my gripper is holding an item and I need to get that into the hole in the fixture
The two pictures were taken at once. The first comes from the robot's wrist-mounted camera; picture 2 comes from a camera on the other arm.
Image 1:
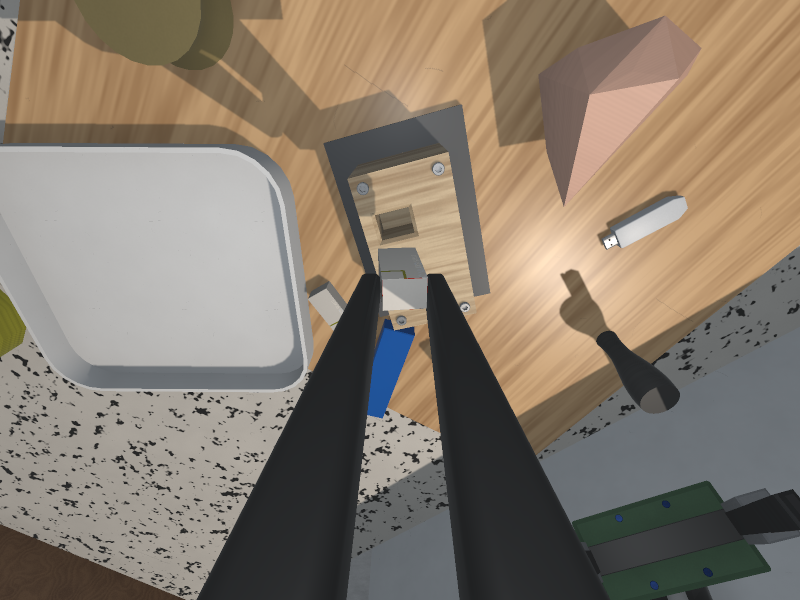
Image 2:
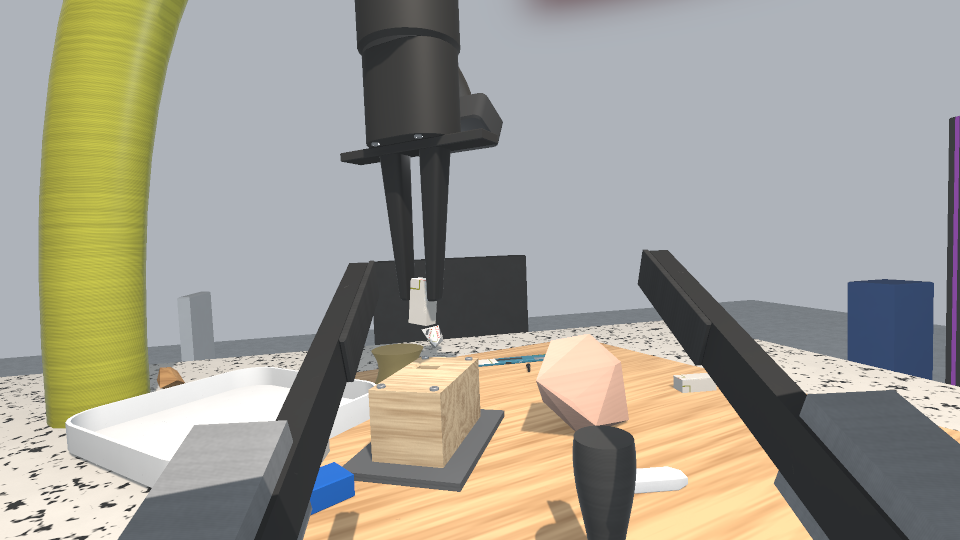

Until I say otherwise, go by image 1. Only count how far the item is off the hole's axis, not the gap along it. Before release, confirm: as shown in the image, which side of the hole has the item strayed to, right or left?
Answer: Right

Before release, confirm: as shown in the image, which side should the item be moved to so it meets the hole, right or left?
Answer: Left

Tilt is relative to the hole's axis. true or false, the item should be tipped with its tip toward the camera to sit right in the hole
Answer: true

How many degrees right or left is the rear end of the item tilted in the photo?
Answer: 6° right.

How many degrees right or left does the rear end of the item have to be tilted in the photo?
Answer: 6° left.

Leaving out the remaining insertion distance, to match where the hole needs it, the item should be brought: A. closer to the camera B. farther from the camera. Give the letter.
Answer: A

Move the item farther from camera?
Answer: No

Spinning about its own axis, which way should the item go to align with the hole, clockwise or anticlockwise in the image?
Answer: It should go anticlockwise.

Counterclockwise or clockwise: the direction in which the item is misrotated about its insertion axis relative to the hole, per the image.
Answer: clockwise
